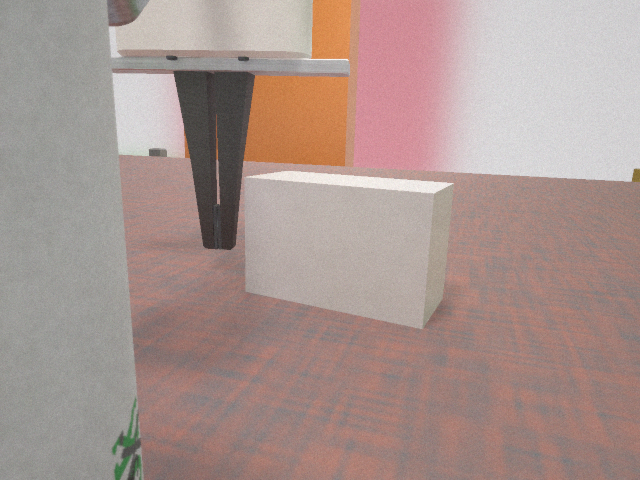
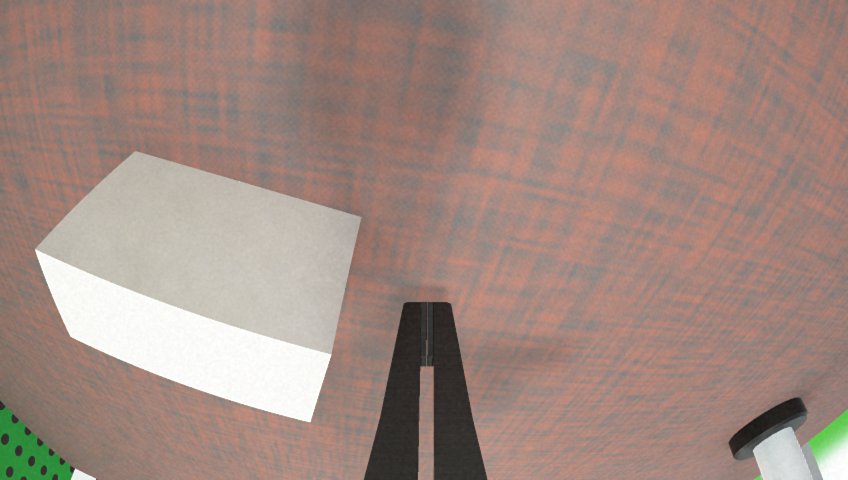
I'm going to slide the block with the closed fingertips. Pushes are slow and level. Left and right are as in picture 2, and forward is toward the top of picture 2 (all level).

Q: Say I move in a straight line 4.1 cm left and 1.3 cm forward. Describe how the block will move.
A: It slides along with almost no turn.

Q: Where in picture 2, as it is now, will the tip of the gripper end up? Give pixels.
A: (302, 276)
